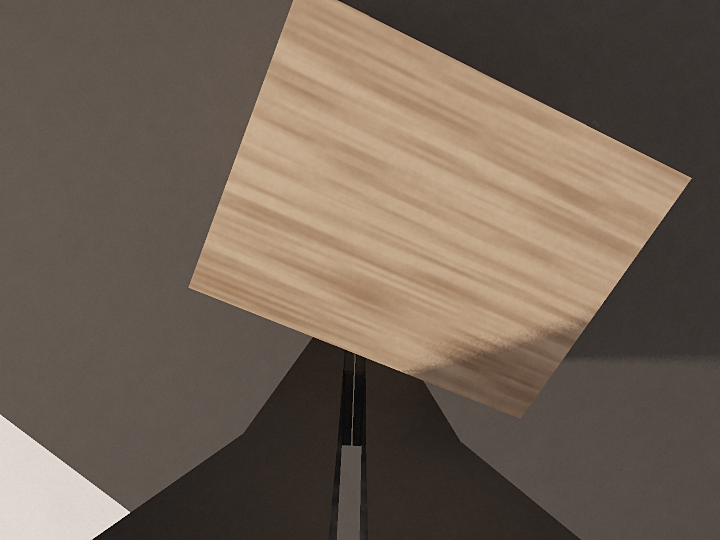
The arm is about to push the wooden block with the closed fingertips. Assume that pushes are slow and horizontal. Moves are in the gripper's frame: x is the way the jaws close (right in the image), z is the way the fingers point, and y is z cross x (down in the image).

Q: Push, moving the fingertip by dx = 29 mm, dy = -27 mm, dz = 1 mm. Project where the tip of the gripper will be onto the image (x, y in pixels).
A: (525, 235)

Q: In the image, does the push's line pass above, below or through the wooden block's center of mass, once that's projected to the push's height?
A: Below it

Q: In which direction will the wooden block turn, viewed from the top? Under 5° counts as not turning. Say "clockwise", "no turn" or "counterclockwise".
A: counterclockwise

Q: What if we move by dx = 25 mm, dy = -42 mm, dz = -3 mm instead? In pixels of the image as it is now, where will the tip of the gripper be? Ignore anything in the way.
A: (525, 157)

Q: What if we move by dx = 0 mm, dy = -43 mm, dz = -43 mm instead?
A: (362, 248)

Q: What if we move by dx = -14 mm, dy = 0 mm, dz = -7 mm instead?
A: (278, 380)

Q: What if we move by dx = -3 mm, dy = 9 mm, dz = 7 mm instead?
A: (341, 374)

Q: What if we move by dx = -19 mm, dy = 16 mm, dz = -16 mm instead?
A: (245, 482)
